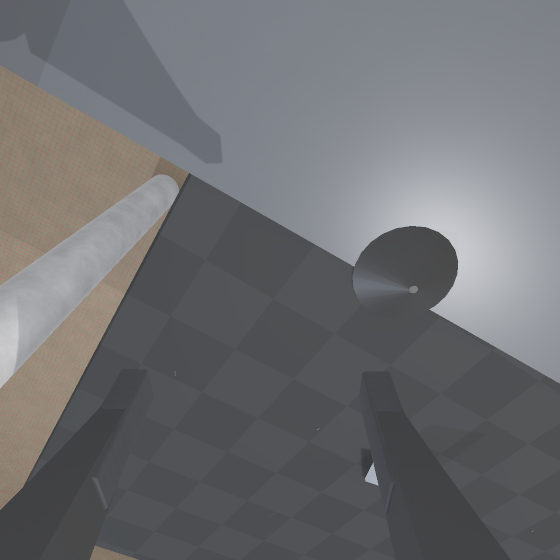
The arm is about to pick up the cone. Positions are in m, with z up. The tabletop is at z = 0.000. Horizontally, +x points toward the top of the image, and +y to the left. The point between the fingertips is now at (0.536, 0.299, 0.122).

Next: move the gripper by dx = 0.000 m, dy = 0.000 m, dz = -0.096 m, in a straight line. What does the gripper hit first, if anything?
Nothing

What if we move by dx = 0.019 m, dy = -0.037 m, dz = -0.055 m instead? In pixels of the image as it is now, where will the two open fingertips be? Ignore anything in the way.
(266, 264) and (425, 265)

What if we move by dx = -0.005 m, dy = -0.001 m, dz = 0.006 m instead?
(152, 407) and (364, 409)

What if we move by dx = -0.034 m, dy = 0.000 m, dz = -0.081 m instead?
(206, 327) and (329, 328)

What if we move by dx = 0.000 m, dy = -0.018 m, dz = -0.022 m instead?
(213, 344) and (395, 346)

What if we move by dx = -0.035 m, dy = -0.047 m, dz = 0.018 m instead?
(286, 497) and (495, 500)

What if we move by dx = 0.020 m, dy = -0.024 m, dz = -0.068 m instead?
(238, 251) and (388, 252)

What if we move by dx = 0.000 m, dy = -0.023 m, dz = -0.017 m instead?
(224, 352) and (410, 353)

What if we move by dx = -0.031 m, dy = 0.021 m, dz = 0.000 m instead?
(112, 443) and (298, 445)
